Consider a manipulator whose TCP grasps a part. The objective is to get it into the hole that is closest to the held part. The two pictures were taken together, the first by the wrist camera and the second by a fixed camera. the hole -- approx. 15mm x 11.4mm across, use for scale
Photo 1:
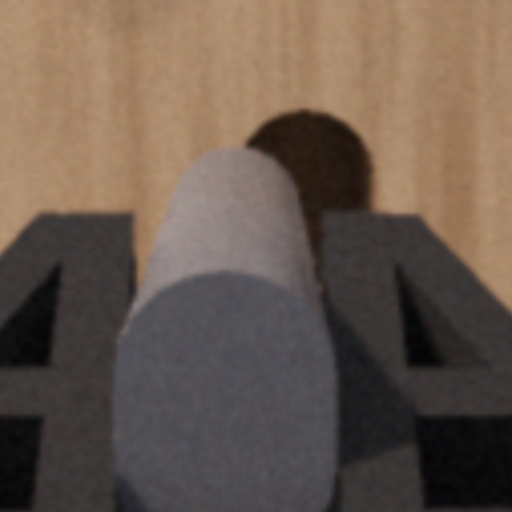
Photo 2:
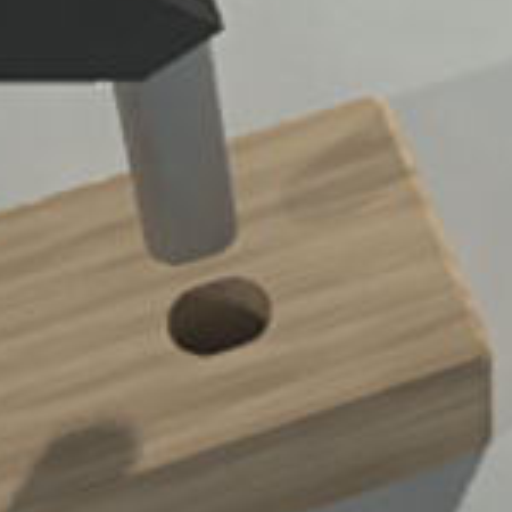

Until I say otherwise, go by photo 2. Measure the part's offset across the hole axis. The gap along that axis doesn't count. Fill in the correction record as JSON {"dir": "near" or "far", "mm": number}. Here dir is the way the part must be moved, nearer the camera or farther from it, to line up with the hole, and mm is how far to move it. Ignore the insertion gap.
{"dir": "near", "mm": 5.4}

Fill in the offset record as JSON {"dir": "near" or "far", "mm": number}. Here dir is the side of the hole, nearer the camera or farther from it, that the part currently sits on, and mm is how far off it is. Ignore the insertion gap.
{"dir": "far", "mm": 5.4}

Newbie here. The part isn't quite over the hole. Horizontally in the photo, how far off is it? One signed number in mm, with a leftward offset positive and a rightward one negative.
+1.9 mm

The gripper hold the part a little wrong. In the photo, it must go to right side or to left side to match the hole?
Right side

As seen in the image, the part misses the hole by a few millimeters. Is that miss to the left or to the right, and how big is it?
To the left, 1.9 mm
